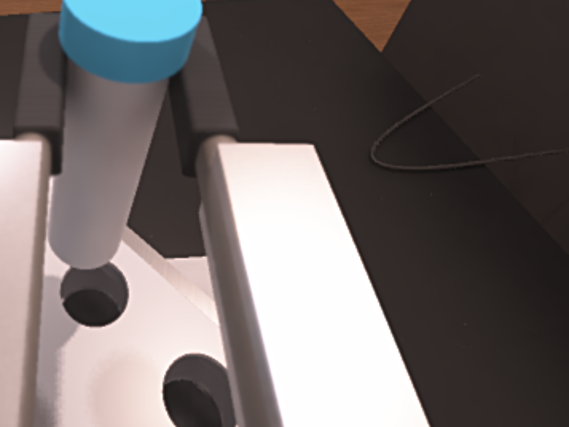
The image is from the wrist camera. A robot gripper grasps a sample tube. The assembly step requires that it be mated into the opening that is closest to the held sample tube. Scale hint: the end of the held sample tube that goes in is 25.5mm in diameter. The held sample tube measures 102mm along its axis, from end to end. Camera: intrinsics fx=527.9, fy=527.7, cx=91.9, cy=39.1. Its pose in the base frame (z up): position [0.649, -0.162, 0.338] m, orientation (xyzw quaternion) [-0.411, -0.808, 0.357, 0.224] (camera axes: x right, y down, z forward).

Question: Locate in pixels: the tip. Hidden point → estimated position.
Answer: x=83, y=234
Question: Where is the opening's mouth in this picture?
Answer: x=94, y=290
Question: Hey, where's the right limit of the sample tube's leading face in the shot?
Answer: x=116, y=240
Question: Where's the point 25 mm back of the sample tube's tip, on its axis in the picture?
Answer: x=92, y=193
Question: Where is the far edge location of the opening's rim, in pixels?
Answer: x=98, y=257
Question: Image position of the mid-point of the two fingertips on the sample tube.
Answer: x=116, y=37
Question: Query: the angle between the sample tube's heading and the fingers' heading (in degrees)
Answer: 89
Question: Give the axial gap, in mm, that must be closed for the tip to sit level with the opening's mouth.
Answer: 38.9 mm
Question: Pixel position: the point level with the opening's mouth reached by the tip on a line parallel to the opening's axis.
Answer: x=78, y=286
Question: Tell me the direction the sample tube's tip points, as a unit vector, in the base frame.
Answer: [0.02, -0.04, -1.00]
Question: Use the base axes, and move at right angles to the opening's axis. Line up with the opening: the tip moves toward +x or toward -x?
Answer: -x
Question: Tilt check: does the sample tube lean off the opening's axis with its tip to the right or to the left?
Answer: left
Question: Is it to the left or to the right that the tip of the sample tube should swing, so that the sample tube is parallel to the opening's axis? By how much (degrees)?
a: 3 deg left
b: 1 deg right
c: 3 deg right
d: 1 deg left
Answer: c
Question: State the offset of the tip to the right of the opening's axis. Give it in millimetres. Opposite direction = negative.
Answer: -6.6
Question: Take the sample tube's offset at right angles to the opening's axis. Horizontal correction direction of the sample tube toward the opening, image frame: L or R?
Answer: R
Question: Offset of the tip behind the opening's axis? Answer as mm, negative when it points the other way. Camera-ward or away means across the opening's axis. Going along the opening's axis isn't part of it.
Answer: 0.7
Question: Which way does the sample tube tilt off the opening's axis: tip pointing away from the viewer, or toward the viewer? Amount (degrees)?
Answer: 0 deg
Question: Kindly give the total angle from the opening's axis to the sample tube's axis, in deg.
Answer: 3
